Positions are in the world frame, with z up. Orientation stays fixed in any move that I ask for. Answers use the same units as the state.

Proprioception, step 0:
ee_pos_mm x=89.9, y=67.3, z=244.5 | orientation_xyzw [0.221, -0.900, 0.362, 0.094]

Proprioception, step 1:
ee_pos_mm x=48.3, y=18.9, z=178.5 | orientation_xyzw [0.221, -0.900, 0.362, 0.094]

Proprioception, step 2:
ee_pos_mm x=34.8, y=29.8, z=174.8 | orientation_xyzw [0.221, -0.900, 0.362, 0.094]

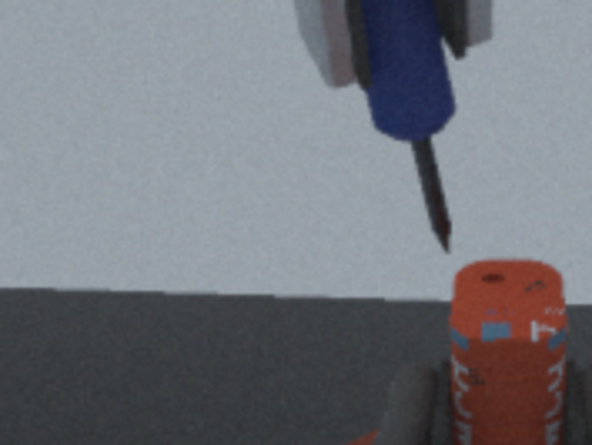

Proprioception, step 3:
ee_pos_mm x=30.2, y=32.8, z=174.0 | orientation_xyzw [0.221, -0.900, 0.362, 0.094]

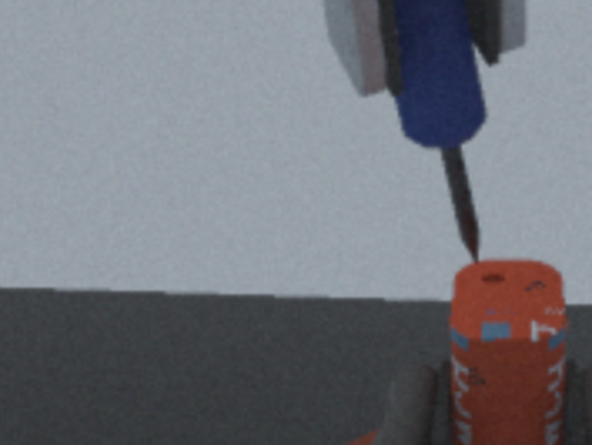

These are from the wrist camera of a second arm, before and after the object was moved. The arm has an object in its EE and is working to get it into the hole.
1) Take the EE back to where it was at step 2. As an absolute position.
x=34.8, y=29.8, z=174.8
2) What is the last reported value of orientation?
[0.221, -0.900, 0.362, 0.094]
